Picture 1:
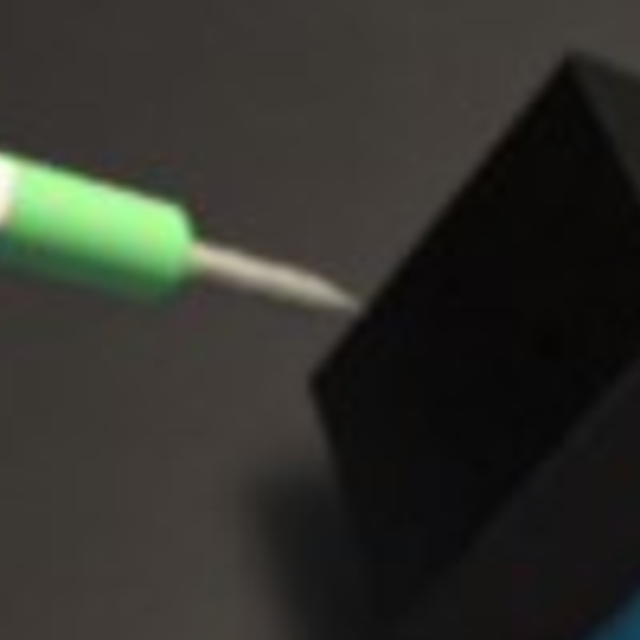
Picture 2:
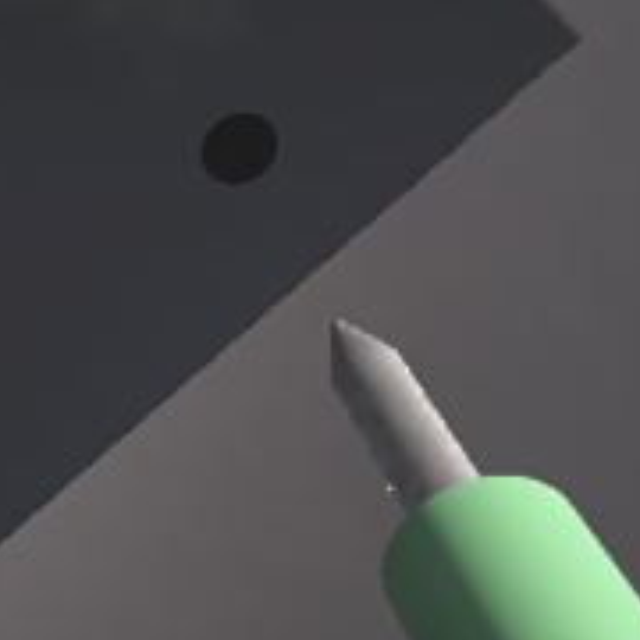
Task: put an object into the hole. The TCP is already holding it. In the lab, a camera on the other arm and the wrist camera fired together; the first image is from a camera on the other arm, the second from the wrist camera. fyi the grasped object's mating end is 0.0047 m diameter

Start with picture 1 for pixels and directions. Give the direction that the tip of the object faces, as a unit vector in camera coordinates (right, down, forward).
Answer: [0.76, 0.24, 0.60]
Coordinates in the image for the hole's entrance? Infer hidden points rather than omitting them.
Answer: [544, 351]
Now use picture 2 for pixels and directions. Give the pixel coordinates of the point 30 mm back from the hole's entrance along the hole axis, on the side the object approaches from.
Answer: [340, 309]
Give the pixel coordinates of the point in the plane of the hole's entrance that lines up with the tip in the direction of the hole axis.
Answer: [236, 163]
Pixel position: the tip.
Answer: [336, 324]
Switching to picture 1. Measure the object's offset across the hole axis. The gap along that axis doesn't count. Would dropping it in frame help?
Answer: No
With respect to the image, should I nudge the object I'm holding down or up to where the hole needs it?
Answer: up
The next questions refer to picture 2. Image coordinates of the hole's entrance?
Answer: [239, 149]
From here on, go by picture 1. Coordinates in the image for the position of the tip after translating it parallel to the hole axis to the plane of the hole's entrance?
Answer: [541, 361]
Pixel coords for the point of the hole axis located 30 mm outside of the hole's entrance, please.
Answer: [361, 299]
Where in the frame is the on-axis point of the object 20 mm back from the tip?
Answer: [222, 271]
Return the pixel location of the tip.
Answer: [359, 309]
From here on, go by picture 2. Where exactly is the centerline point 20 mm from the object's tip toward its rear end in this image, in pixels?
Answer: [430, 477]
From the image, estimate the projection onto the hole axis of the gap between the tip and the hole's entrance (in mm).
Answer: 29.9
